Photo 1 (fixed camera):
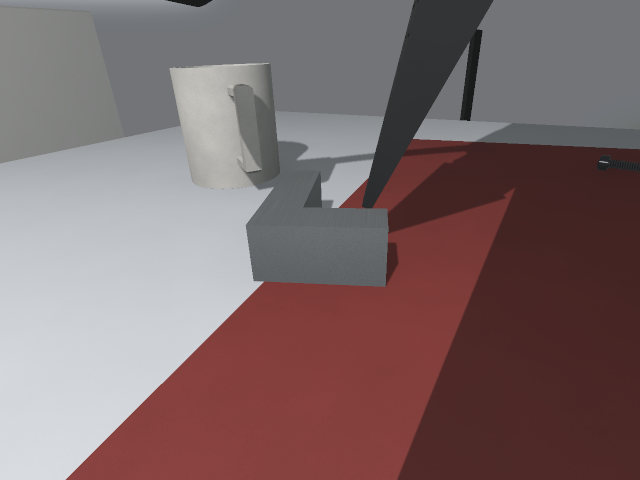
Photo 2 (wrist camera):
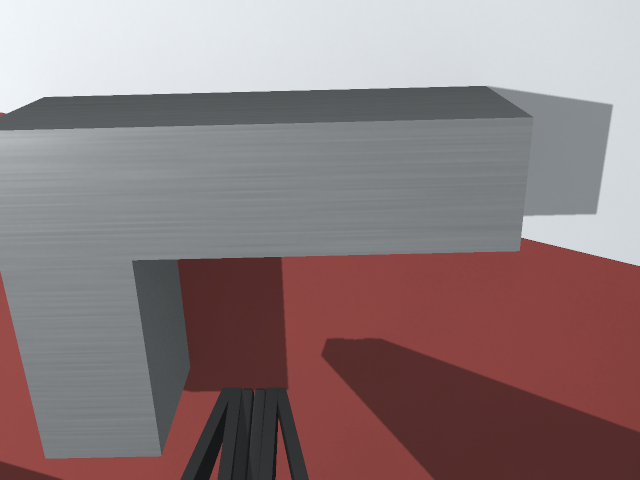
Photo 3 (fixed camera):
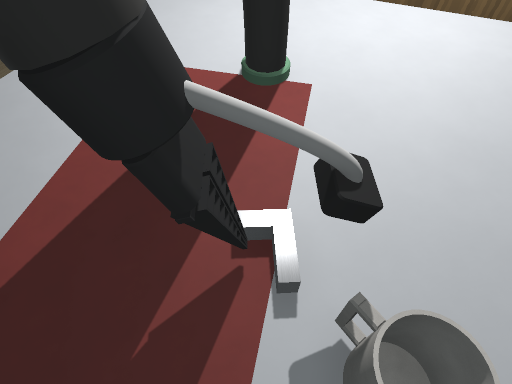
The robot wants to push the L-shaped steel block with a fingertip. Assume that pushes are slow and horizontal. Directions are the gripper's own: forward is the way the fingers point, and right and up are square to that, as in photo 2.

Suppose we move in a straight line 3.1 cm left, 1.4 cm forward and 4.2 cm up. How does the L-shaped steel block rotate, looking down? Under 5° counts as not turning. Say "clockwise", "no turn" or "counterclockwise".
clockwise

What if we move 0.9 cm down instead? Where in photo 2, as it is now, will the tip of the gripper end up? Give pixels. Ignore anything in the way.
(258, 421)
